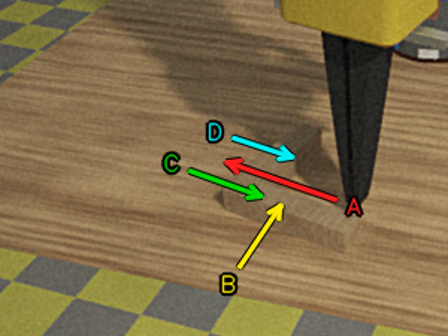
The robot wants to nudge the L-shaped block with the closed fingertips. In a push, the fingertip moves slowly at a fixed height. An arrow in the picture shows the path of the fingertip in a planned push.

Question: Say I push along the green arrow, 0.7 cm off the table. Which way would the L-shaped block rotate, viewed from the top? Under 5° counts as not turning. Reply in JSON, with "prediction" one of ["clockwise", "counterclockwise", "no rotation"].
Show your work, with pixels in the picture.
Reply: The push goes from [190, 170] to [260, 196].
In the picture, it goes mostly right.
The center of mass is at [286, 188].
The push's line passes below the center of mass.
Pushing right, below the center of mass, turns it counterclockwise.
Answer: {"prediction": "counterclockwise"}
